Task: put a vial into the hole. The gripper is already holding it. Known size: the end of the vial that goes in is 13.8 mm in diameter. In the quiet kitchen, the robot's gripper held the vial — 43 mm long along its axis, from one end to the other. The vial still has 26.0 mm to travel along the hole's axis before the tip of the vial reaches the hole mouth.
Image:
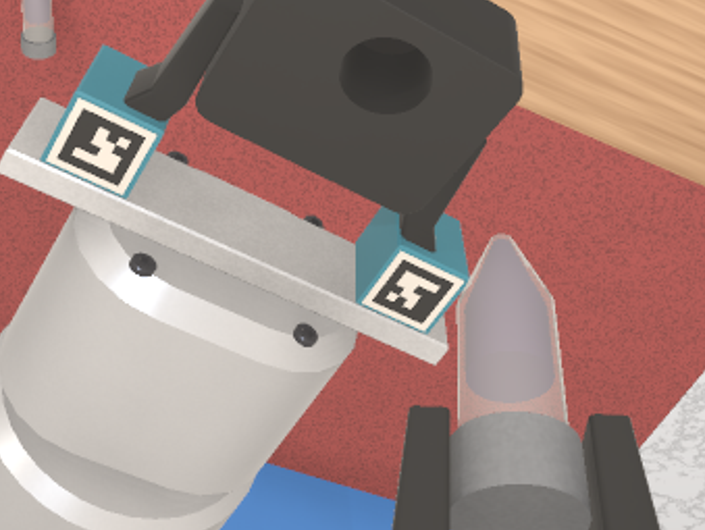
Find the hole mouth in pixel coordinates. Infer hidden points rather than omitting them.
(385, 77)

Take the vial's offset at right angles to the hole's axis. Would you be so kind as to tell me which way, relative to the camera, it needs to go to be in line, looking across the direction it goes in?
Toward the camera

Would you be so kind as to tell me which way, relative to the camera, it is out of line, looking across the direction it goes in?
Away from the camera

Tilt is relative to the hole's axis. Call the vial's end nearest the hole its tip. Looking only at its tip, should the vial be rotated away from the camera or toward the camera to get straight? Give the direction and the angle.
Away from the camera, 3°

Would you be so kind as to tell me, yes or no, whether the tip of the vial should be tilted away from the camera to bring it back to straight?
Yes

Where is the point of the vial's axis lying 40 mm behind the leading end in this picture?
(517, 496)

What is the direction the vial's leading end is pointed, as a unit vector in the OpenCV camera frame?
[0.05, -0.62, 0.78]

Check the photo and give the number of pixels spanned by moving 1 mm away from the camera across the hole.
4.8

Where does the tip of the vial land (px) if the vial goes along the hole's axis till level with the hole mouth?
(494, 134)

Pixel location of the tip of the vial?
(501, 241)
